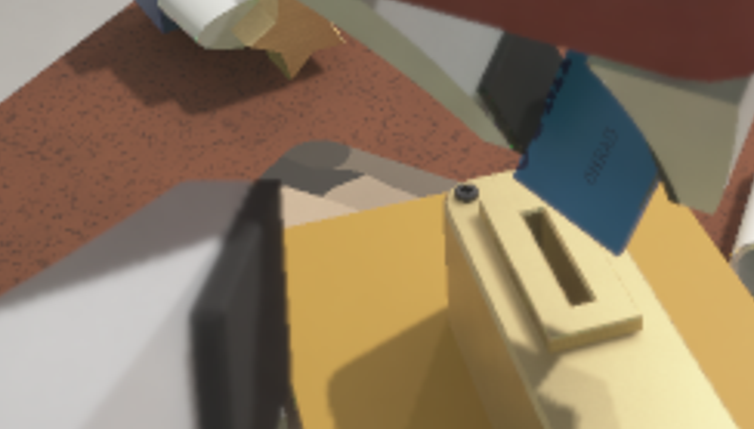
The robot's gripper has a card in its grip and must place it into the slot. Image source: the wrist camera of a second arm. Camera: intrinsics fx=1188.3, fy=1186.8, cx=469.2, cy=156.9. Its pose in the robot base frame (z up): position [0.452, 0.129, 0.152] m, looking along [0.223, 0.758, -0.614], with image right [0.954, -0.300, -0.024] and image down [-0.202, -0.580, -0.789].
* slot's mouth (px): [556, 254]
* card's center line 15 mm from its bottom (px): [598, 146]
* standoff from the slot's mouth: 14.0 mm
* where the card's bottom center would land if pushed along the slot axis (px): [564, 274]
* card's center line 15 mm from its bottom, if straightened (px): [568, 147]
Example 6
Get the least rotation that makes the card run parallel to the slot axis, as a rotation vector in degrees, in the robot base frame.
[-2, -20, 0]
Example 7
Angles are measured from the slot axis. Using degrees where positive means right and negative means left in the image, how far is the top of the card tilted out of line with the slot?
19.4°
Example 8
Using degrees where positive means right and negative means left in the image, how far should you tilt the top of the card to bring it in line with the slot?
-19.4°
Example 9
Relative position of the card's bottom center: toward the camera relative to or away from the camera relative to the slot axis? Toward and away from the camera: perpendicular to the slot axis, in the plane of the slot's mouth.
toward
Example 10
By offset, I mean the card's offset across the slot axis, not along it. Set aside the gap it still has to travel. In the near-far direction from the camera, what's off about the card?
It's too near the camera.
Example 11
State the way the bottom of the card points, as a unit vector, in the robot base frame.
[-0.35, 0.03, -0.94]
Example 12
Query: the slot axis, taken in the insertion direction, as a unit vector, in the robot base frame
[0.00, 0.00, -1.00]
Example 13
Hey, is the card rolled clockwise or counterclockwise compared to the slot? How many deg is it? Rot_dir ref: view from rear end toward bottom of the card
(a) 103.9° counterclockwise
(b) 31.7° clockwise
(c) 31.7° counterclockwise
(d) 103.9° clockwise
c
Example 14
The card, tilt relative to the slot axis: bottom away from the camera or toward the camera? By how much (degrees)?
toward, 6.1°
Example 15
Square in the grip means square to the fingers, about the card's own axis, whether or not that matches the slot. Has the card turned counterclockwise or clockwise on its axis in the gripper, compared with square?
clockwise
